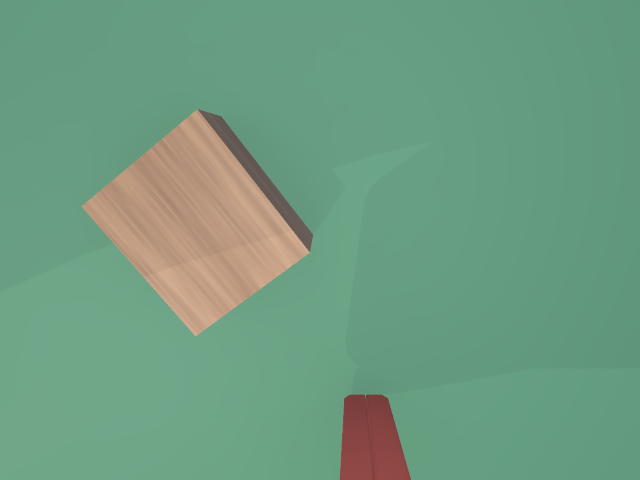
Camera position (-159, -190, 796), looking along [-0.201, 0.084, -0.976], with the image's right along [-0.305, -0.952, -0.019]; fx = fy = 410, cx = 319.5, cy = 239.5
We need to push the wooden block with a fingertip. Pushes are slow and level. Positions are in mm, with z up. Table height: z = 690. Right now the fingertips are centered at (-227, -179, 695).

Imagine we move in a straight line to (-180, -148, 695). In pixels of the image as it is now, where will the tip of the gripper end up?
(199, 278)

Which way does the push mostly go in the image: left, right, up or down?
left

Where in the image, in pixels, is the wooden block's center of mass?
(208, 222)

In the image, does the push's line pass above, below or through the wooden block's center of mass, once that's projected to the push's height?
Below it

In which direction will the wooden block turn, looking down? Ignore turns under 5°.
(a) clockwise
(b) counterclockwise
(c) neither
a

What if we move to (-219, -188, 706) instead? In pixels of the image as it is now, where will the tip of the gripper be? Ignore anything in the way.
(395, 391)
